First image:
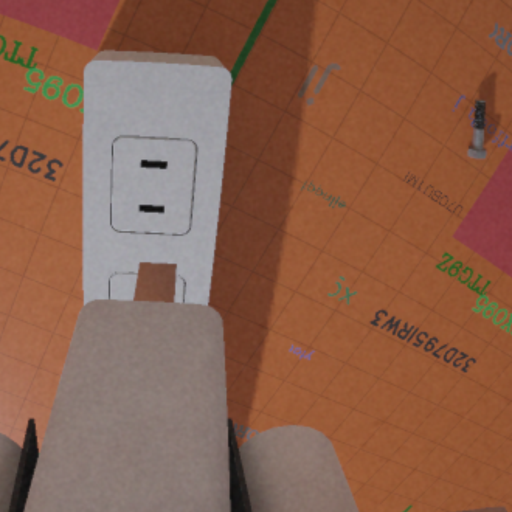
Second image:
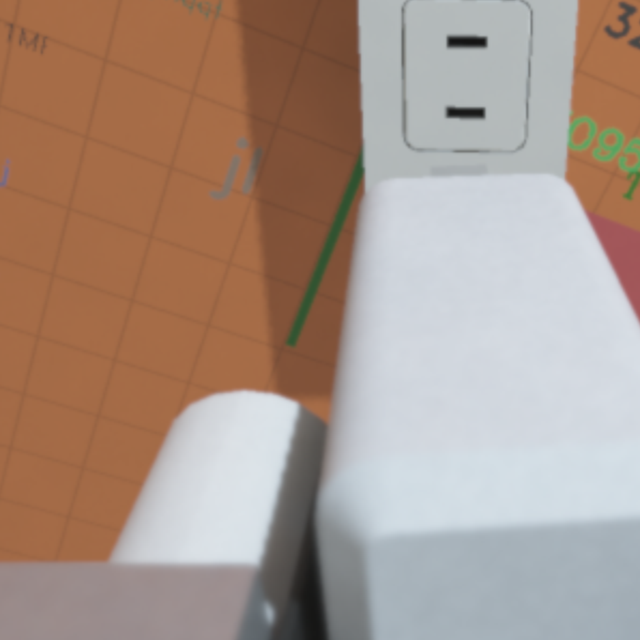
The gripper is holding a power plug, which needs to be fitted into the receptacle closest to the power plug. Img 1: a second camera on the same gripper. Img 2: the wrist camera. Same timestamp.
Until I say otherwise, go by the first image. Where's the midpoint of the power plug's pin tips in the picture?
x=157, y=296
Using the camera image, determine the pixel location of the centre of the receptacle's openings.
x=152, y=186
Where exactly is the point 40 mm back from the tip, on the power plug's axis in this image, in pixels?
x=138, y=474
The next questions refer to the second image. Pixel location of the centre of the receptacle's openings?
x=466, y=78
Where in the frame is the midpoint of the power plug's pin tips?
x=459, y=222
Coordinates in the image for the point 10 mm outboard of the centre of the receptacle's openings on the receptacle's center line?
x=466, y=95
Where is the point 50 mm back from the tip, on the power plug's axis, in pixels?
x=499, y=504
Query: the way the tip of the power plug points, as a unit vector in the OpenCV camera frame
[-0.09, -0.41, 0.91]
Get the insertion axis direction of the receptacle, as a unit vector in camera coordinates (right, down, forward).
[-0.05, -0.46, 0.89]
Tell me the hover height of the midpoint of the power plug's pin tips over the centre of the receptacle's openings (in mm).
59 mm
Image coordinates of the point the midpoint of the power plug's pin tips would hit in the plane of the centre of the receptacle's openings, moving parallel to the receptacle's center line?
x=457, y=78
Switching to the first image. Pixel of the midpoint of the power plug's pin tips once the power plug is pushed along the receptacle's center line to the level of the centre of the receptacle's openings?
x=158, y=187
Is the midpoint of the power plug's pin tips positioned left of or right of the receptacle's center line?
right
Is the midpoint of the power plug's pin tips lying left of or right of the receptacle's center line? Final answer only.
right
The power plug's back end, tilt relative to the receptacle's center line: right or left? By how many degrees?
left, 3°
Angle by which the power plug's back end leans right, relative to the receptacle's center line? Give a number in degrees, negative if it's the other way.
-3
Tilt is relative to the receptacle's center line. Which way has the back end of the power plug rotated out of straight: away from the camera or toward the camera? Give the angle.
Away from the camera, 3°
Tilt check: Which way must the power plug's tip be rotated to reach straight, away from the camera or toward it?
The tip must be rotated 3° away from the camera.
